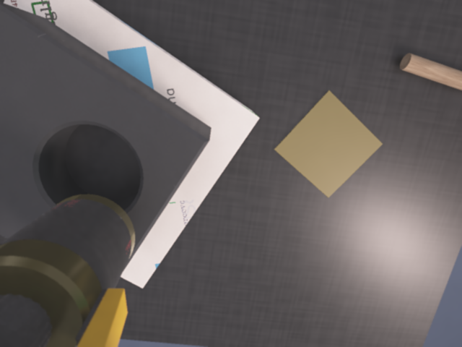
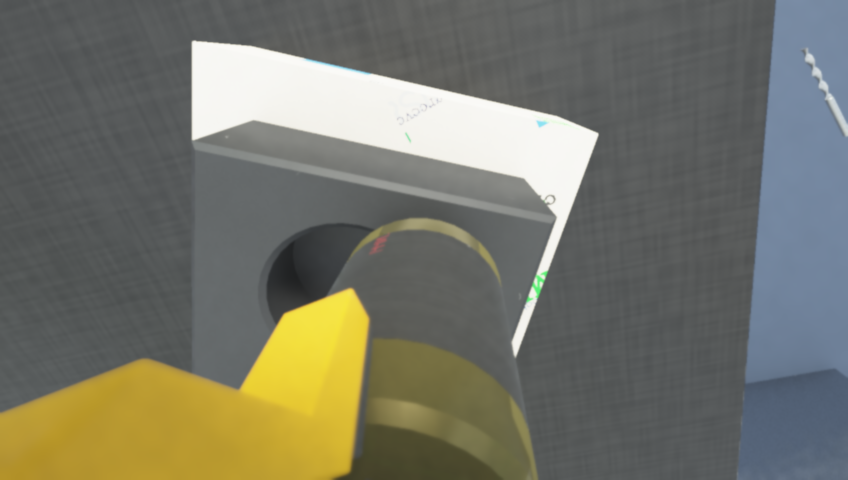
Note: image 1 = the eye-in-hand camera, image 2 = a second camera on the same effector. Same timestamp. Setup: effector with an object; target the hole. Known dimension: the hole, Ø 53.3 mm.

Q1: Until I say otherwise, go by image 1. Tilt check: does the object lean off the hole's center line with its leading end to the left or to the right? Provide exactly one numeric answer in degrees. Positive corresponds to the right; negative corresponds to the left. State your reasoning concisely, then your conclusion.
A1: Leading end at (91, 235)
50 mm back along its center line: (44, 290)
If it were straight, that would be at (39, 298)
The difference has a component of 6.2 px to the right
At about 2.81 px/mm, that's 6.2 / 2.81 = 2.2 mm
Its back end leans asin(2.2 / 50) = 3° that way, so its leading end points to the left
=> -3

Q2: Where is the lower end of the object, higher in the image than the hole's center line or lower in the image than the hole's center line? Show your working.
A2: Leading end at (91, 235), hole at (88, 175)
Gap along the axis ≈ 13.0 mm
Pushed straight in, it lands at (100, 224)
Its miss has a component of 49.4 px toward the bottom of the picture
Scale that way ≈ 1.75 px/mm
Offset = 49.4 / 1.75 = 28.2 mm
=> Lower

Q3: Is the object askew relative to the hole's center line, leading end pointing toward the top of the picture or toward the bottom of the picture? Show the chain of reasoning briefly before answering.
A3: Leading end at (91, 235)
50 mm back along its center line: (44, 290)
If it were straight, that would be at (39, 298)
The difference has a component of 8.0 px toward the top of the picture
At about 2.39 px/mm, that's 8.0 / 2.39 = 3.3 mm
Its back end leans asin(3.3 / 50) = 4° that way, so its leading end points toward the bottom of the picture
=> Down

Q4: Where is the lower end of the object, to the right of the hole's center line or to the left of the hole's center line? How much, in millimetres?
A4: Right, 2.8 mm
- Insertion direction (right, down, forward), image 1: [-0.04, -0.28, 0.96]
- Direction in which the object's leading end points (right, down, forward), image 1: [-0.08, -0.22, 0.97]
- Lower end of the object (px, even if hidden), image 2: (421, 289)
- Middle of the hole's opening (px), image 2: (345, 304)
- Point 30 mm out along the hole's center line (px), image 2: (325, 365)
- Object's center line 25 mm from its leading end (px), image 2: (412, 341)
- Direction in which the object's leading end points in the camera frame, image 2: [0.08, -0.38, 0.92]
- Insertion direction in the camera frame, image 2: [0.00, -0.39, 0.92]
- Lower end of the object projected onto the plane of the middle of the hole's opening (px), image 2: (422, 269)
